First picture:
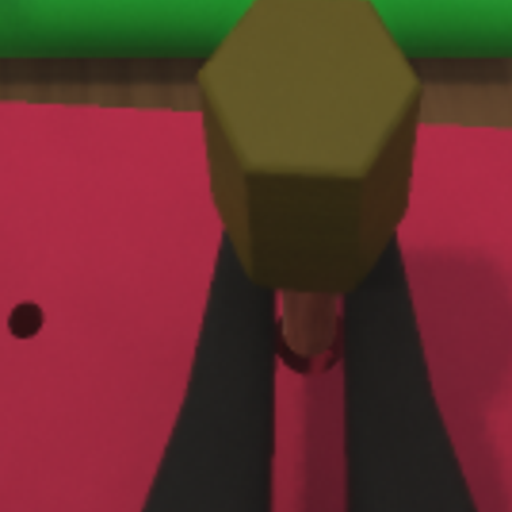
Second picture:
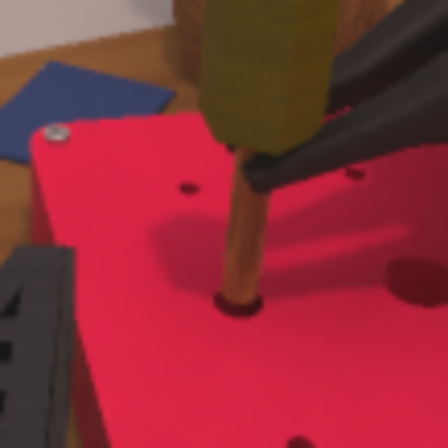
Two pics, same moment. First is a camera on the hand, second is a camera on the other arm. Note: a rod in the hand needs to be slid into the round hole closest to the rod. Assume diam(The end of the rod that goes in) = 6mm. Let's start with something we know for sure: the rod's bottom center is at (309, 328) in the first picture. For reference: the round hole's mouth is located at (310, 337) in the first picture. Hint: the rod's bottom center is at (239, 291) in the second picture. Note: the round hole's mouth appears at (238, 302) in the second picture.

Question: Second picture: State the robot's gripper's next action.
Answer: It's lined up and straight, so push it straight in.
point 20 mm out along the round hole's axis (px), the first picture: (310, 268)
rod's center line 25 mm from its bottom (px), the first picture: (309, 238)
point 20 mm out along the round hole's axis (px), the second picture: (250, 202)
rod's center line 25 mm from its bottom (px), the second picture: (254, 163)
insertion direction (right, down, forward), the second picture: [-0.04, 0.78, 0.62]
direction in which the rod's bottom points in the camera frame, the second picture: [-0.04, 0.78, 0.62]
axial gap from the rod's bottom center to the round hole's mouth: 2.3 mm
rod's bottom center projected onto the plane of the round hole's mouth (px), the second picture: (237, 302)
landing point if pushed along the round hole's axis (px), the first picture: (309, 336)
